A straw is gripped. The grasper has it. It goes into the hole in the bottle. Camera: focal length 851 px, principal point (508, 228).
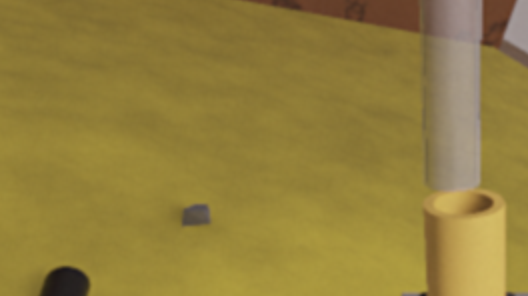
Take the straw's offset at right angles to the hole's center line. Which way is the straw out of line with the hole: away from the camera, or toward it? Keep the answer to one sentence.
It is out of line toward the camera.
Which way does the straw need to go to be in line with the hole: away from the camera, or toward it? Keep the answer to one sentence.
It needs to go away from the camera.
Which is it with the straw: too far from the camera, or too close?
Too close to the camera, 10.6 mm.
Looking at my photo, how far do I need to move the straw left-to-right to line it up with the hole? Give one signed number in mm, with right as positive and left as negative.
+2.1 mm
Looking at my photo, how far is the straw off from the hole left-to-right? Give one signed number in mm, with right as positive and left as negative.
-2.1 mm
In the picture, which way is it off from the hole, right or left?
left
